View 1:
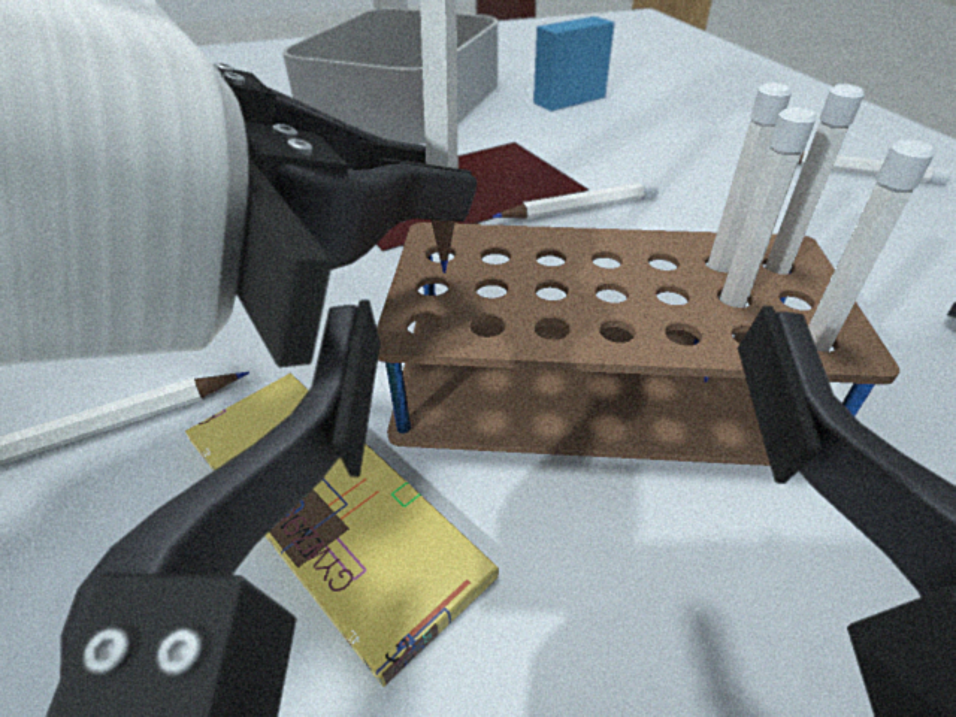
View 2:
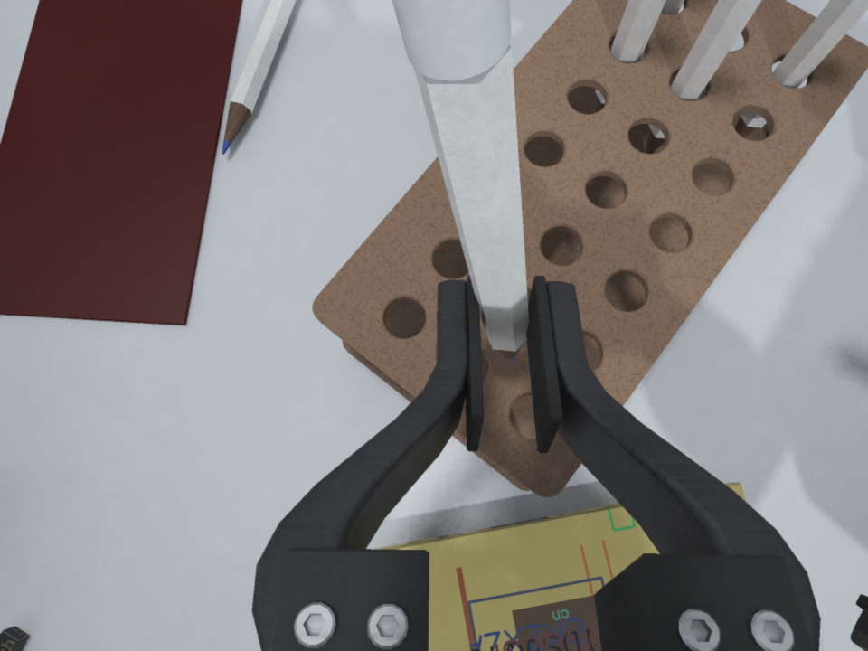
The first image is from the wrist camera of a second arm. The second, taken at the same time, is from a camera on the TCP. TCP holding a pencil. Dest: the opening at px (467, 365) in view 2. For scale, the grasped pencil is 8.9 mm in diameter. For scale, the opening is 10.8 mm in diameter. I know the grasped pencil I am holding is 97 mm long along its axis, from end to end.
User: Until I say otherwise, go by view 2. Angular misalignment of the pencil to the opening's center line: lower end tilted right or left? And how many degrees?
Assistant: 8° right

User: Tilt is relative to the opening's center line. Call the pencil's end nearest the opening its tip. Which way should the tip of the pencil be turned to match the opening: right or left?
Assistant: Left

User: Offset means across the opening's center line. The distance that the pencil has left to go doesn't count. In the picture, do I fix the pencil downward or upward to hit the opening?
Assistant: Fix it upward in the picture.

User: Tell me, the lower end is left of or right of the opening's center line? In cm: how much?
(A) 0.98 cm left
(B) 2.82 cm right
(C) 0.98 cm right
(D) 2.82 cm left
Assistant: C

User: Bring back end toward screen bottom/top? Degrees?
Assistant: Toward screen bottom, 7°

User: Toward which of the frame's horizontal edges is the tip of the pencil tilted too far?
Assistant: Toward the bottom edge

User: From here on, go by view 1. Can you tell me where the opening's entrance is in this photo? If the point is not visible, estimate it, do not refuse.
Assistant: (432, 285)

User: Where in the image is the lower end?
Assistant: (444, 273)

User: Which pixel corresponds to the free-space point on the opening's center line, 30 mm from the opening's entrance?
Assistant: (425, 201)

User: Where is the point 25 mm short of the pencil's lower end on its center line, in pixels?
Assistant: (442, 192)

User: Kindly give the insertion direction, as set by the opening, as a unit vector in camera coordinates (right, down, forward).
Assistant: [0.00, 0.74, 0.68]

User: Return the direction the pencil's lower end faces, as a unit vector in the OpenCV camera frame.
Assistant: [-0.02, 0.85, 0.53]

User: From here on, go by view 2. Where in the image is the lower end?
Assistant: (511, 359)

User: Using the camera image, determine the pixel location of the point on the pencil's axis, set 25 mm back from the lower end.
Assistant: (504, 318)

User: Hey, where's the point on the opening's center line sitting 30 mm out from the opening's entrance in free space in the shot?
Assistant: (469, 338)

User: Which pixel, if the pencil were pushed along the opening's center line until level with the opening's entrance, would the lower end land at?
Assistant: (507, 367)

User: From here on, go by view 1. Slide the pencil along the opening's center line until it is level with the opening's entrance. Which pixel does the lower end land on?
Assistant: (446, 300)
